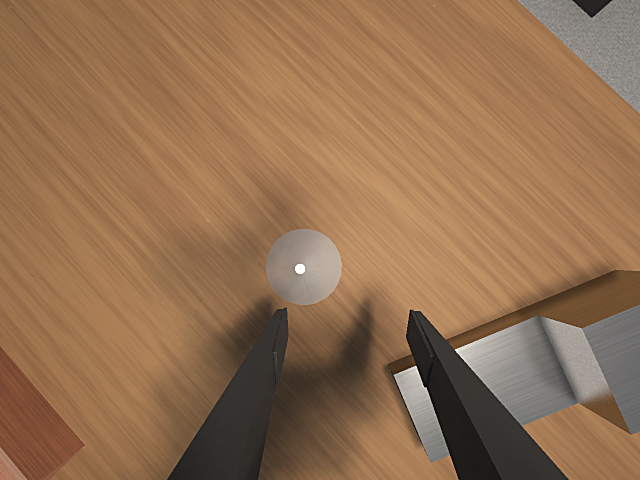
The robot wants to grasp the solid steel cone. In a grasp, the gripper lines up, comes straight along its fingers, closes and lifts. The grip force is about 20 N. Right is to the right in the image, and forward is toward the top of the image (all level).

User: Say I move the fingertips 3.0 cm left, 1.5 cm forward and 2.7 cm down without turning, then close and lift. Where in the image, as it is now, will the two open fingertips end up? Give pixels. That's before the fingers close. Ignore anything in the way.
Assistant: [245, 284] and [343, 285]

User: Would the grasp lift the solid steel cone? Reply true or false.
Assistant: false

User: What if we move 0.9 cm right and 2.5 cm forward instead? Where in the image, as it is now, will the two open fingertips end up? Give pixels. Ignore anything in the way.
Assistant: [306, 271] and [425, 272]

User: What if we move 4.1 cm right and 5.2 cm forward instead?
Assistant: [367, 218] and [487, 218]

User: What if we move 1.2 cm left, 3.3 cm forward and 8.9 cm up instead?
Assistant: [155, 262] and [481, 265]

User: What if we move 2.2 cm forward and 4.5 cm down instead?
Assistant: [297, 271] and [387, 272]
